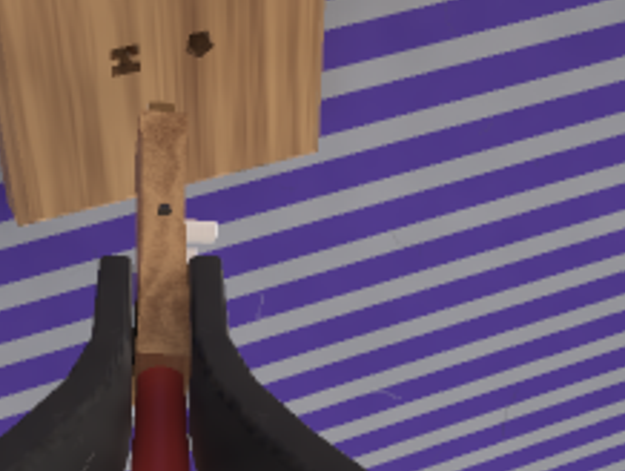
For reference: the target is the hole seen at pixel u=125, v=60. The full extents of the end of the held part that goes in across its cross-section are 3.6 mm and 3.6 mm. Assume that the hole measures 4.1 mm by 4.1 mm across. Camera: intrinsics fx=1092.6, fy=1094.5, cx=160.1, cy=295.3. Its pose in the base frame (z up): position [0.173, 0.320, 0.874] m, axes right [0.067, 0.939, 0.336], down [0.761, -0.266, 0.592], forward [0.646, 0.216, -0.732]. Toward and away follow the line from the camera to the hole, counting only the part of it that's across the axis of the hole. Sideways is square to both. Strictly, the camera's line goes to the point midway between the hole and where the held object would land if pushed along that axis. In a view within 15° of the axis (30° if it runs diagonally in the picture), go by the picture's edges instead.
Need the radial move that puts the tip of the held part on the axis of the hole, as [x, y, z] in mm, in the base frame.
[-4.3, -2.1, 0.0]

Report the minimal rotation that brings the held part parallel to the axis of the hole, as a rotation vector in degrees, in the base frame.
[-20, -8, 0]

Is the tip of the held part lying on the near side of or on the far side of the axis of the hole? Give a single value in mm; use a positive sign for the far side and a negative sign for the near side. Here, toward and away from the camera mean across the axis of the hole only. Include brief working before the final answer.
Tip at [160, 109], hole at [125, 60]
Gap along the axis ≈ 7.5 mm
Pushed straight in, it lands at [142, 84]
Its miss has a component of 29.6 px to the far side
Scale that way ≈ 6.22 px/mm
Offset = 29.6 / 6.22 = 4.8 mm
=> +4.8

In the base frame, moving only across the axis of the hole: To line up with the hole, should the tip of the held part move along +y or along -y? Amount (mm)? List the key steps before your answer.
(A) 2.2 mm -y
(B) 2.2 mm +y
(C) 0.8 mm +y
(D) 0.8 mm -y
Move right ≈ 0.0 mm, along [-0.45, 0.89, 0.00]
Move to the far side ≈ -4.8 mm, along [0.89, 0.45, 0.00]
y: 0.0 × 0.89 + -4.8 × 0.45 = -2.2 mm
=> A

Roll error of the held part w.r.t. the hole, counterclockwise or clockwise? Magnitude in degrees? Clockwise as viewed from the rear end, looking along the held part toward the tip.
Hard to tell from this view: somewhere between 25° clockwise and 5° counterclockwise. A closer look or another angle would help.

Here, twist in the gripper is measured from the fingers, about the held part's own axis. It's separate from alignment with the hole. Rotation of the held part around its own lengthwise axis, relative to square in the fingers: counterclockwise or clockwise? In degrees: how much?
Hard to tell from this view: somewhere between 17° clockwise and 13° counterclockwise. I'd look again from closer, or from another side.

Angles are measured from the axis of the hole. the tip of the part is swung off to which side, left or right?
right

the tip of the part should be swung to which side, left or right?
left

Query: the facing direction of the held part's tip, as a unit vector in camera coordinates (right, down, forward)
[0.00, -0.75, 0.66]

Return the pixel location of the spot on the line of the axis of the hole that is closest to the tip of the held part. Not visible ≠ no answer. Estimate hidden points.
[143, 85]
